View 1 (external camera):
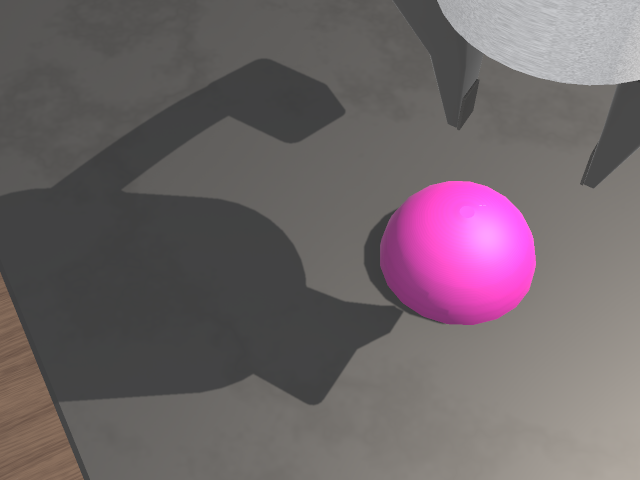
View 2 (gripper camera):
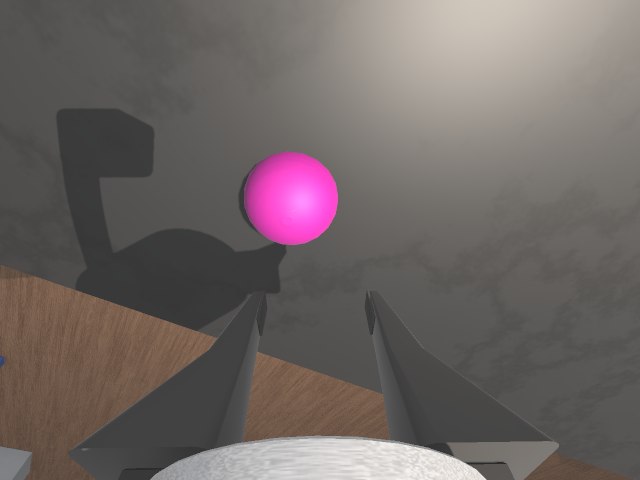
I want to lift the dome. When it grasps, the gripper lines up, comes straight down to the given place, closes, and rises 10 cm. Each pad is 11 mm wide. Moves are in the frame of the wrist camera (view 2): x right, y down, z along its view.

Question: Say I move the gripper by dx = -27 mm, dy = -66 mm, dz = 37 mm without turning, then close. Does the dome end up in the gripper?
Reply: No
